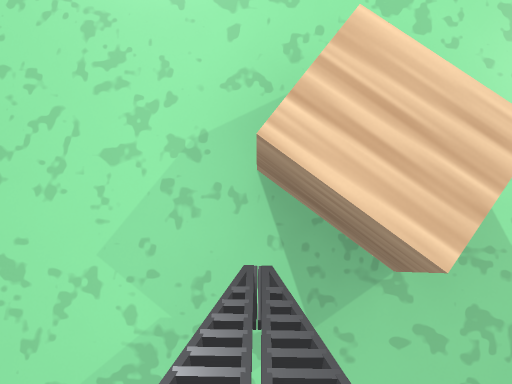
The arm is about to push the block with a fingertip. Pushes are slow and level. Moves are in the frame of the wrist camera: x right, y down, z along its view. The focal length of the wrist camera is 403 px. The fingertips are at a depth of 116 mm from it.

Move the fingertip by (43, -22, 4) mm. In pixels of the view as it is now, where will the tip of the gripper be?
(401, 194)

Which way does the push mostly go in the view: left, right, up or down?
right

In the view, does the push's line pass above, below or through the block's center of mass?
Below it

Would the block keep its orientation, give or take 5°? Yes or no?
No

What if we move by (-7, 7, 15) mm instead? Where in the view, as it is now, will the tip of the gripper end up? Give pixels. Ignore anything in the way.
(237, 283)

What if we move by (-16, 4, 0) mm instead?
(200, 284)

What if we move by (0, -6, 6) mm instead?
(257, 248)

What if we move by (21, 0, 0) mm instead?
(330, 270)

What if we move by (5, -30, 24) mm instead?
(271, 170)

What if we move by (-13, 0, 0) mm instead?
(213, 270)

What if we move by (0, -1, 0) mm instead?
(257, 265)
